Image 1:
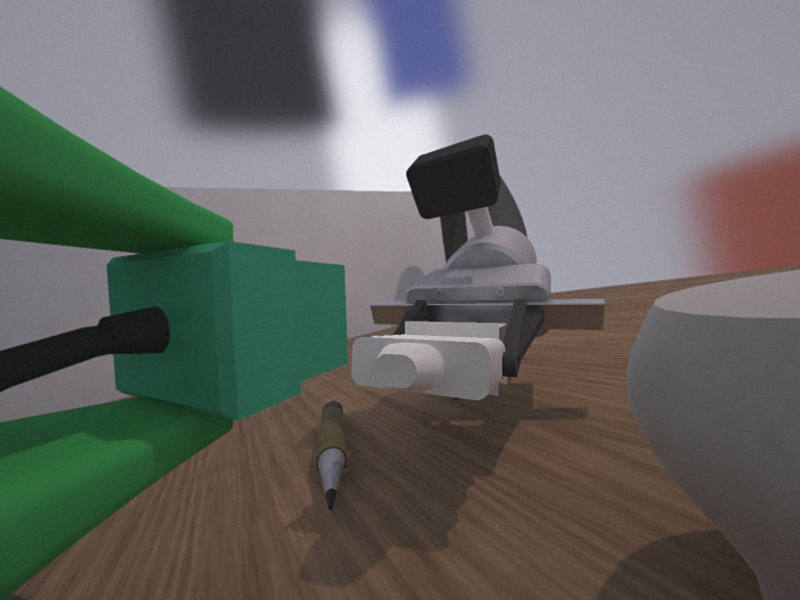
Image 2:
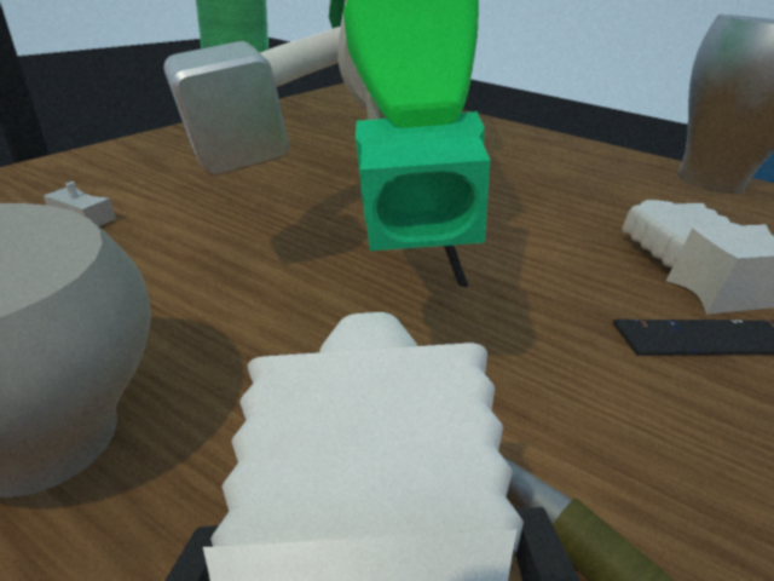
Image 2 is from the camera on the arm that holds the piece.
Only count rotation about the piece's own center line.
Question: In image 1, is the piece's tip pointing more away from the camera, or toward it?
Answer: toward
